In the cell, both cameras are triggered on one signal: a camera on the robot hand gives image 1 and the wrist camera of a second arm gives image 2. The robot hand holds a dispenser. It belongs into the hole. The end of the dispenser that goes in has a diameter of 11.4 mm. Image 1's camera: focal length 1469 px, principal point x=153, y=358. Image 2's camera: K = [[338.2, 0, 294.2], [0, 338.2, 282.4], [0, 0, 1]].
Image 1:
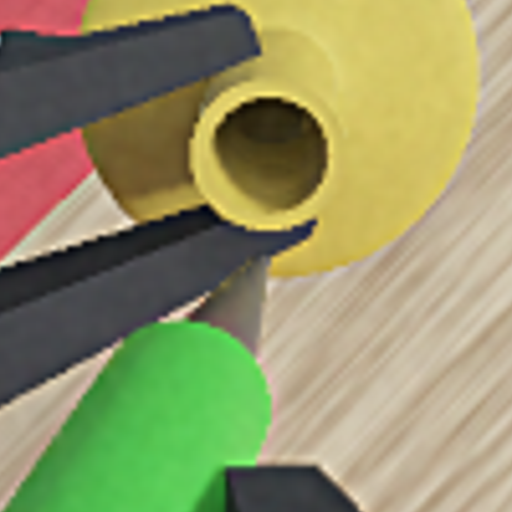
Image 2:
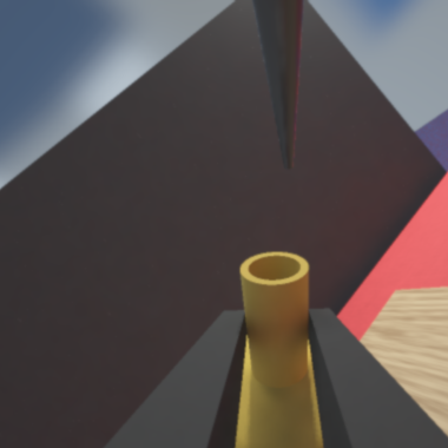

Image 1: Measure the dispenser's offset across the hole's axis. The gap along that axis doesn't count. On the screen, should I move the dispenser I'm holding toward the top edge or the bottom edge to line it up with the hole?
top

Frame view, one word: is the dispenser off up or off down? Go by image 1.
down

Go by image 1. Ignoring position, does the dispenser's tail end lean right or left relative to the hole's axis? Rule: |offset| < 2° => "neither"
left

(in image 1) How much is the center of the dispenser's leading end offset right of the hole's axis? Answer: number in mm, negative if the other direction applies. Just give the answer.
-0.3
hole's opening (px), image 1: x=268, y=156
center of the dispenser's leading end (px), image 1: x=260, y=263
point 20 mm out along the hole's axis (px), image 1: x=265, y=198
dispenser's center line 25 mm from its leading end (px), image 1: x=217, y=343
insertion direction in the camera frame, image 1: [0.09, -0.37, 0.92]
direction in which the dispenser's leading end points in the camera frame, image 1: [0.23, -0.37, 0.90]
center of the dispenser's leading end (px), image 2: x=288, y=167
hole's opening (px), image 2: x=274, y=267
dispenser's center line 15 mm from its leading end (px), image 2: x=284, y=99
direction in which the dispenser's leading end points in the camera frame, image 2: [0.05, 0.78, 0.63]
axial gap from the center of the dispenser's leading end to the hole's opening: 28.6 mm
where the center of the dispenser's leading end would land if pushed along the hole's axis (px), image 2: x=291, y=269
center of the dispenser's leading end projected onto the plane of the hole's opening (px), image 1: x=265, y=194
